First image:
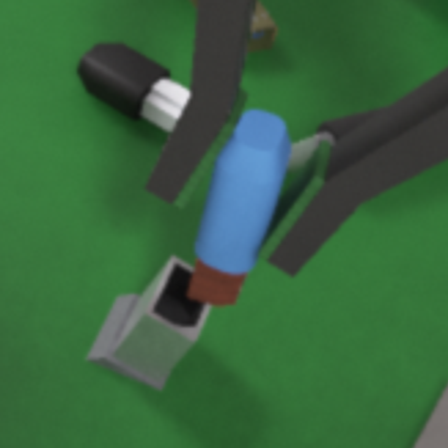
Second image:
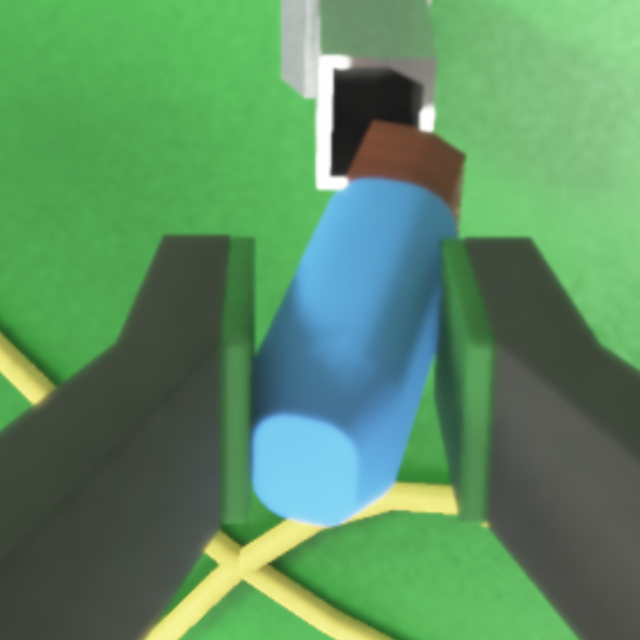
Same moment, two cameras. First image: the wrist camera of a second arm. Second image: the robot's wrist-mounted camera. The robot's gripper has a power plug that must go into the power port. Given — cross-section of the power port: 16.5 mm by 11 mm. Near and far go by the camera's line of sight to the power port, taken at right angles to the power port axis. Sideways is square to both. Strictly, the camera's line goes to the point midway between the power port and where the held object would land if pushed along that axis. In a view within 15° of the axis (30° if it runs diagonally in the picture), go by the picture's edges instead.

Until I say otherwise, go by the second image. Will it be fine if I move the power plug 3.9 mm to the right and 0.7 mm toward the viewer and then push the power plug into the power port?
Not yet. That move goes the wrong way. Tilt the power plug's back end 15.7° to the right and 6.0° away from the viewer, pivoting on its tip. Shift the power plug 3.9 mm to the left and 0.7 mm toward the viewer. Then push it straight in.
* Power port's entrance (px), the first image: (183, 298)
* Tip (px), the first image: (219, 281)
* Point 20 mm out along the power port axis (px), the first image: (219, 255)
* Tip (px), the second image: (416, 187)
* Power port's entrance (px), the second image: (375, 124)
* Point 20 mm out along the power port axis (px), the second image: (384, 228)
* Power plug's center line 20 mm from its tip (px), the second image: (375, 291)
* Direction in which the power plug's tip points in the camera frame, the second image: [0.27, -0.46, 0.85]
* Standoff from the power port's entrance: 12.5 mm
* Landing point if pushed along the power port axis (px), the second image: (408, 125)
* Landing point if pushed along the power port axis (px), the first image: (197, 306)
